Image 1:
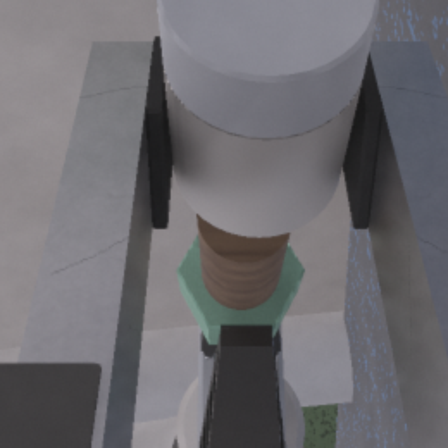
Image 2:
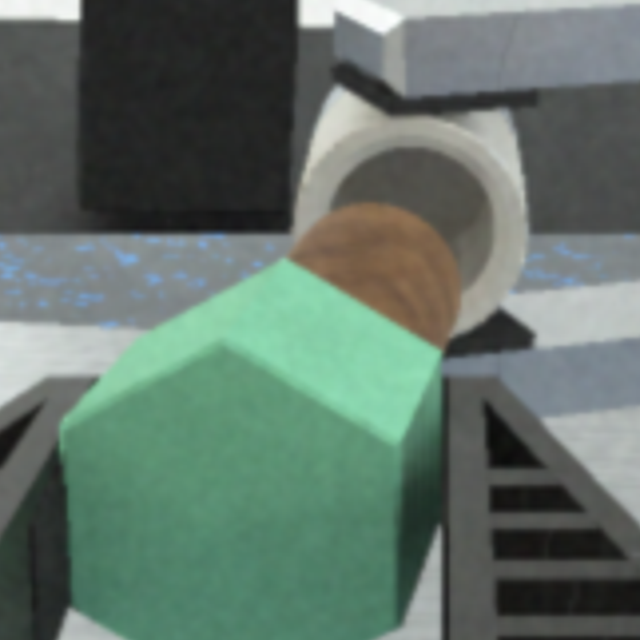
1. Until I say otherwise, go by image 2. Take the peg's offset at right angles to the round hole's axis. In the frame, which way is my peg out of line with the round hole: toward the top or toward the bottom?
top
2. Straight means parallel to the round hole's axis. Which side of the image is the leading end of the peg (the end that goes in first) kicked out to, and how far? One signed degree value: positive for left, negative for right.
-8°
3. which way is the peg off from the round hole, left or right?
left
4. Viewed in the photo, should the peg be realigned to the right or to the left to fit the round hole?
Right
